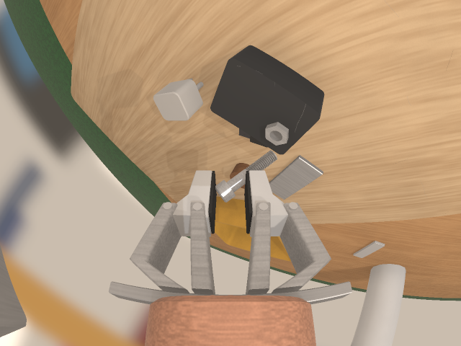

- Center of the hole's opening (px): (276, 136)
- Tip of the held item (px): (273, 154)
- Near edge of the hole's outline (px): (277, 131)
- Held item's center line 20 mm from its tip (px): (249, 172)
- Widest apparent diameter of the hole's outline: 13 px
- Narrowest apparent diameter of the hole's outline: 10 px
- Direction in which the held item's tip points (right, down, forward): [0.80, -0.58, 0.13]
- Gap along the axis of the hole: 13 mm
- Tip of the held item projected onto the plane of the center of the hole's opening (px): (279, 142)
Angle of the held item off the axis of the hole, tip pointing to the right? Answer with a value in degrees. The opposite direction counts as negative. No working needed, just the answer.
27
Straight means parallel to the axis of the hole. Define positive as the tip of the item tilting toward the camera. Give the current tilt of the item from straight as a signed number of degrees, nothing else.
19
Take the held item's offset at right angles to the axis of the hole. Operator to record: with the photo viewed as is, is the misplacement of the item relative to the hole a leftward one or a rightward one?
Rightward
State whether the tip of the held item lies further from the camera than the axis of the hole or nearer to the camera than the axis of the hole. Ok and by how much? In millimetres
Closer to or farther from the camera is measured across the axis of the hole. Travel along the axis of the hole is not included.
4 mm further
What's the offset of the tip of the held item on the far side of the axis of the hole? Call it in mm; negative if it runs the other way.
4
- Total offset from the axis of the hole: 6 mm
